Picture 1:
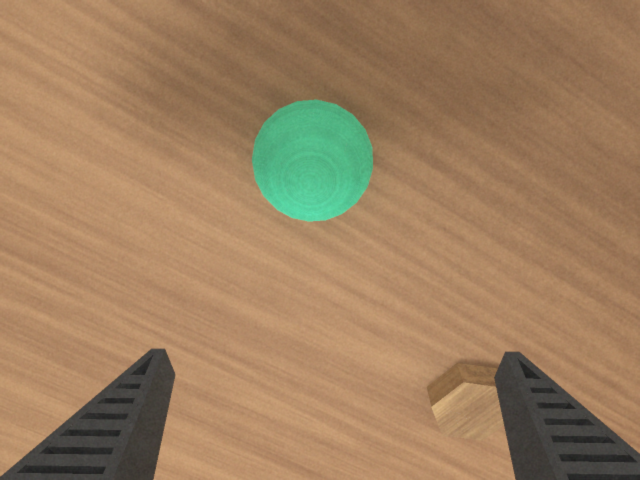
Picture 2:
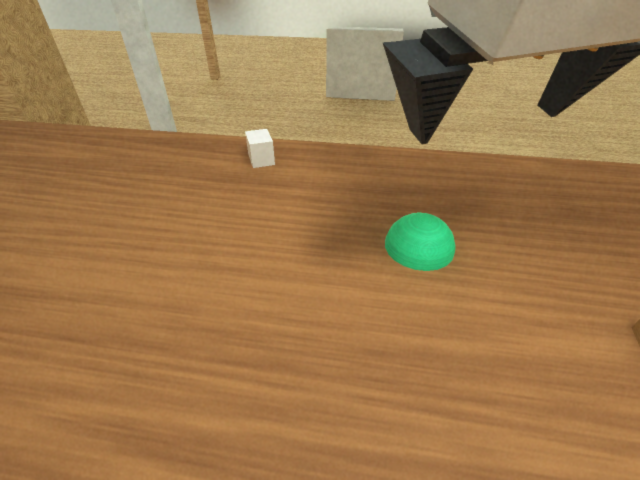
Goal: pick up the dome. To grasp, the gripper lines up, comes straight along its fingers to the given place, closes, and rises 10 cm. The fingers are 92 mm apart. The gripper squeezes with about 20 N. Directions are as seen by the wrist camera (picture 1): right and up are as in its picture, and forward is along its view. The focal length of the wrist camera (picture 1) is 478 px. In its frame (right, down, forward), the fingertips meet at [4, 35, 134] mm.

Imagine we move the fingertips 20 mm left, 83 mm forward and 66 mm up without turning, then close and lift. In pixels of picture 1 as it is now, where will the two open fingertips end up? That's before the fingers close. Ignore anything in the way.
[182, 170] and [384, 170]

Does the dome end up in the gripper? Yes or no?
Yes

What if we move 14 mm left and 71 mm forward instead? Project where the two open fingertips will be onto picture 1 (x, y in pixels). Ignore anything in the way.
[190, 320] and [404, 321]

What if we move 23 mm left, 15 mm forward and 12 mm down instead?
[113, 388] and [406, 391]
